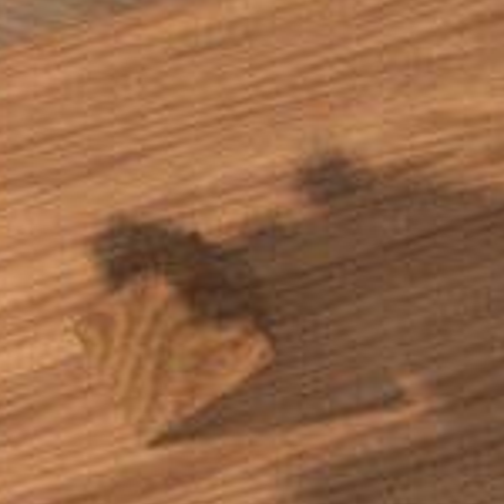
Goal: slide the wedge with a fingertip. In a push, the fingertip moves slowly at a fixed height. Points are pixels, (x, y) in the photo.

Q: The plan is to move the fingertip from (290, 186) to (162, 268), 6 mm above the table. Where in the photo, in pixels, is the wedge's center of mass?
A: (189, 328)

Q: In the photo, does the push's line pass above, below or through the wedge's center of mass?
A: Above it

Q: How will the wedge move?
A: It slides, and turns counterclockwise by about 30° (seen from above).
